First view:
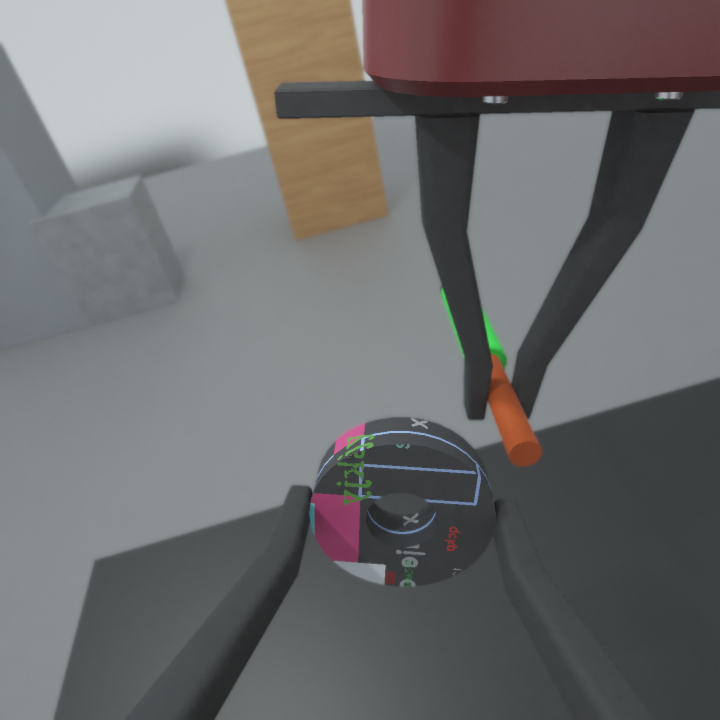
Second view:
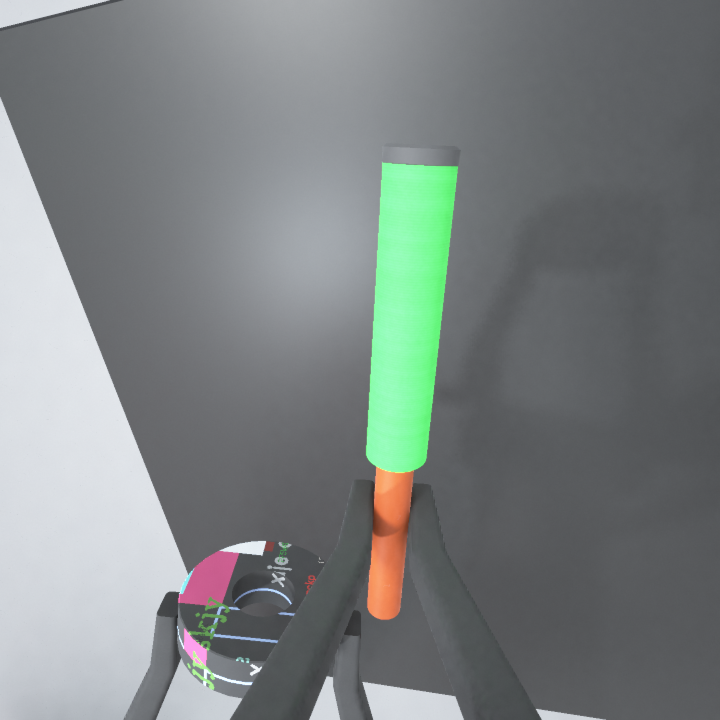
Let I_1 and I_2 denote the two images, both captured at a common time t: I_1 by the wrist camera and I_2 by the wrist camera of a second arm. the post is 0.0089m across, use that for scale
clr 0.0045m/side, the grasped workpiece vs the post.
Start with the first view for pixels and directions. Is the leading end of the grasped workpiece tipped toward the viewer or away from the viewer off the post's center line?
Away
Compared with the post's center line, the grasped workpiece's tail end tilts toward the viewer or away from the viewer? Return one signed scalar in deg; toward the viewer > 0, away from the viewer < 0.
6
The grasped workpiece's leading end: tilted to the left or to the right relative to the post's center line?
Right
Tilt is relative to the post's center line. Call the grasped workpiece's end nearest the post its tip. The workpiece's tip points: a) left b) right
b
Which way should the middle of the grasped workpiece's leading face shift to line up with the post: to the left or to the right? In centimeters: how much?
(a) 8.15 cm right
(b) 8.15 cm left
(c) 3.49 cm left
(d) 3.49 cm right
d
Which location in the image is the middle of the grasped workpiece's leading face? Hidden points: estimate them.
(401, 489)
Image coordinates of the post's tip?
(525, 454)
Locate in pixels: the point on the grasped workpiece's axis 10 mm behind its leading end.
(401, 515)
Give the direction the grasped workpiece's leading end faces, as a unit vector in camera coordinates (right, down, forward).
[0.07, -0.44, 0.90]
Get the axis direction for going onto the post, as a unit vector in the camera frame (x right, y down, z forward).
[-0.01, -0.51, 0.86]
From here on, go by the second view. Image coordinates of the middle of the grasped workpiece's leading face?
(263, 592)
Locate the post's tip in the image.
(383, 605)
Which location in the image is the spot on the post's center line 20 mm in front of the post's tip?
(379, 657)
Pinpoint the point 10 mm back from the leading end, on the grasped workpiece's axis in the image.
(261, 620)
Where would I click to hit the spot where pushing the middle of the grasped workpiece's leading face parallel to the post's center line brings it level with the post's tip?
(263, 577)
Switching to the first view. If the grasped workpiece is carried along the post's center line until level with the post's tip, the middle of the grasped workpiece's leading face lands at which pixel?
(399, 474)
